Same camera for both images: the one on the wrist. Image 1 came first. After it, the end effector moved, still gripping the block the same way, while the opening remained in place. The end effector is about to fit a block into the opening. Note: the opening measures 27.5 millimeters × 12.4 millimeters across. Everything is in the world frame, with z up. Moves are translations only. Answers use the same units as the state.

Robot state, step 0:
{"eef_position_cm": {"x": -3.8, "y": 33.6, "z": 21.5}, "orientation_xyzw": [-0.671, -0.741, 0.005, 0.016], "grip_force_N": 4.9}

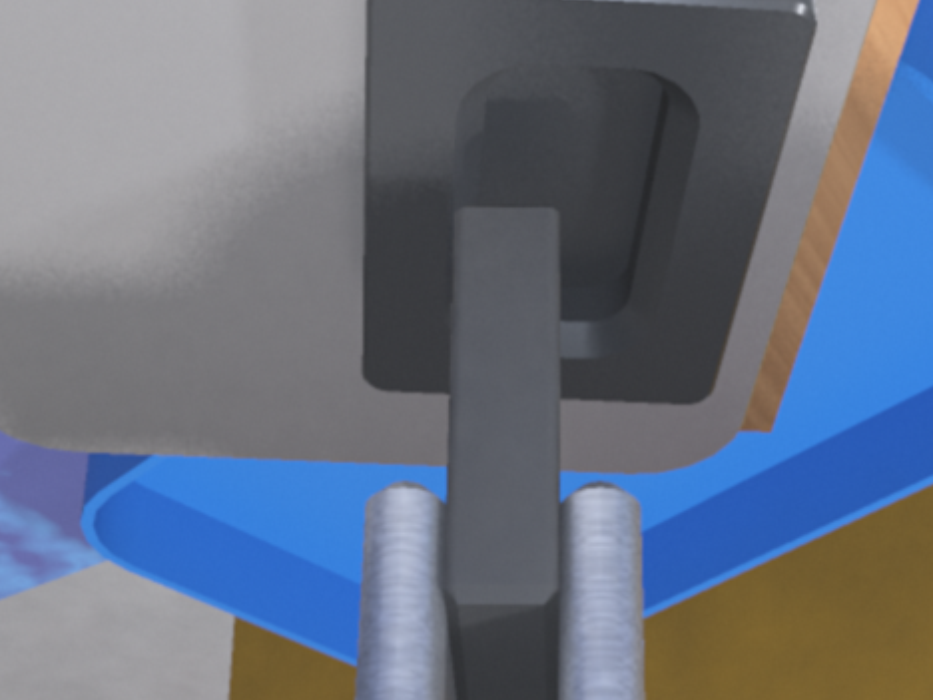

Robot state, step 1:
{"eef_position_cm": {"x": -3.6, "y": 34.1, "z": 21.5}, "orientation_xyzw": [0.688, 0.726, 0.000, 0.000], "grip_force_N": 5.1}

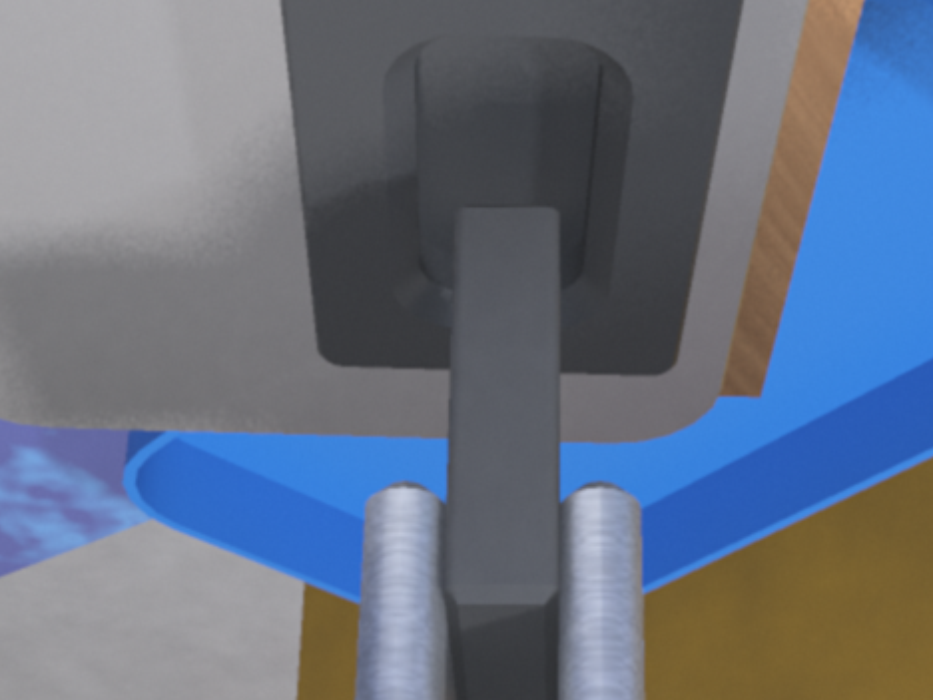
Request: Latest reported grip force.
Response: 5.1 N
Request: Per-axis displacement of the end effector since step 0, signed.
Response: {"x": 0.2, "y": 0.5, "z": 0.0}
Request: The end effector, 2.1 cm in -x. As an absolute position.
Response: {"x": -5.7, "y": 34.1, "z": 21.5}
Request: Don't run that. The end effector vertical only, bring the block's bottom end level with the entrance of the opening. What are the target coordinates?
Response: {"x": -3.6, "y": 34.1, "z": 21.0}
